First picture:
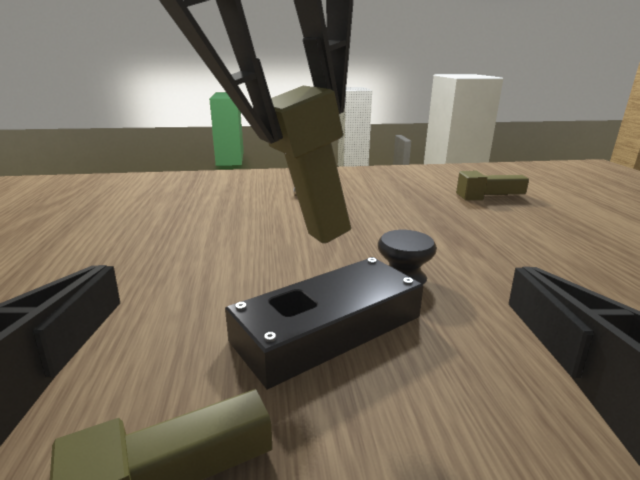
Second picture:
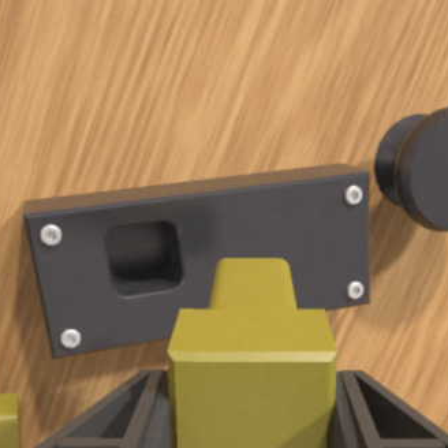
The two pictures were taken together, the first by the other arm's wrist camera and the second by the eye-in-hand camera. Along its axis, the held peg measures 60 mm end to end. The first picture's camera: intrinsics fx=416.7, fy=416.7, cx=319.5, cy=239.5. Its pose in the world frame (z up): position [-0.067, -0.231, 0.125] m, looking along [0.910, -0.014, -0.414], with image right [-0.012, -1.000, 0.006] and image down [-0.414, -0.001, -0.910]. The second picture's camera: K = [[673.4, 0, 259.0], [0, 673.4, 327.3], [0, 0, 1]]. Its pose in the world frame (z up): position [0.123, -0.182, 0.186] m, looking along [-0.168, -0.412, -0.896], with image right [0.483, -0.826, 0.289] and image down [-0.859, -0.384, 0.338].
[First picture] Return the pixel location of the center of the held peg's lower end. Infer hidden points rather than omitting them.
(329, 230)
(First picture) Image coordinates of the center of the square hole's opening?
(292, 302)
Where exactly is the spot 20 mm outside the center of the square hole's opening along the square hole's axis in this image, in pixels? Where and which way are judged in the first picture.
(291, 263)
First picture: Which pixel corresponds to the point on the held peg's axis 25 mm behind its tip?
(316, 180)
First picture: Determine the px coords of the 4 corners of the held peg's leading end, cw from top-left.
(306, 232), (334, 217), (353, 228), (324, 244)
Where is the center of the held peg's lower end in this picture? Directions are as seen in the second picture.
(252, 293)
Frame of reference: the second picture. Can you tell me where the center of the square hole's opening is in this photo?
(145, 259)
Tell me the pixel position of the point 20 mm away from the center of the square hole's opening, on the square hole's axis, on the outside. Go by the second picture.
(157, 281)
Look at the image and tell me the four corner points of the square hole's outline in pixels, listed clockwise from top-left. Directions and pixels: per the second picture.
(104, 229), (176, 220), (184, 288), (115, 299)
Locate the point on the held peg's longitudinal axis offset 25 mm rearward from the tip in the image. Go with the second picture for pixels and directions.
(252, 335)
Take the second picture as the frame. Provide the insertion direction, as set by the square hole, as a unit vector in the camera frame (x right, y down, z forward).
[-0.29, -0.34, 0.90]
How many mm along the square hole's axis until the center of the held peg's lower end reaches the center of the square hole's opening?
32.1 mm
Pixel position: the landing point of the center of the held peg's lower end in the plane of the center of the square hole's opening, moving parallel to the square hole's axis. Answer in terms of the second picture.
(218, 257)
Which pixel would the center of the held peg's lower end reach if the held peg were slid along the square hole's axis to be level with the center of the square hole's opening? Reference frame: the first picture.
(328, 292)
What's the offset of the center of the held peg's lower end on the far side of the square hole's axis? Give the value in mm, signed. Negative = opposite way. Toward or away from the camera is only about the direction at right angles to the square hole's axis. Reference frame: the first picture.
8.7
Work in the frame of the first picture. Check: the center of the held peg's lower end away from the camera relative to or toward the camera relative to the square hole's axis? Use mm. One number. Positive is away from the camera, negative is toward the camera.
8.7
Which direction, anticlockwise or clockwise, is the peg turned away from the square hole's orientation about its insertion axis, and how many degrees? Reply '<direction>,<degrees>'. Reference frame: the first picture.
clockwise,5
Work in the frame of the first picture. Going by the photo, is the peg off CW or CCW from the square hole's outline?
It's off 5° CW.
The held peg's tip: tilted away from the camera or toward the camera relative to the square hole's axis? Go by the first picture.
away
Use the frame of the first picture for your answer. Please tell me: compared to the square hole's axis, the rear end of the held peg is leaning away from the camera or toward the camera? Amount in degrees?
toward, 8°
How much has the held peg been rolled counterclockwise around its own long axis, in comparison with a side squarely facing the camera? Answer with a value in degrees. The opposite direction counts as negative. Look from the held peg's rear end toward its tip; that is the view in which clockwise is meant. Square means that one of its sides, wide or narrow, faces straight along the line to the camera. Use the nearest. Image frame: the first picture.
25
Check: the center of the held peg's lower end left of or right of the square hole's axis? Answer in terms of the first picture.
right
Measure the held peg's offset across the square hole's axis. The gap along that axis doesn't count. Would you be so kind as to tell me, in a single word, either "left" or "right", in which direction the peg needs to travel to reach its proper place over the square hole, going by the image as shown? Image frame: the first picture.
left
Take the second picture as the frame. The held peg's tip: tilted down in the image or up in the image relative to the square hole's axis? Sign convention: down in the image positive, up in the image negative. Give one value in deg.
0
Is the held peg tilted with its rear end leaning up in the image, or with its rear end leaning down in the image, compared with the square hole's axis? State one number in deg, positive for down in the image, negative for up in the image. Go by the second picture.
0
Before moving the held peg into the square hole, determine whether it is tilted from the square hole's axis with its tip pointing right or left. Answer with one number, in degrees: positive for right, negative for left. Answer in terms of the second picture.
16
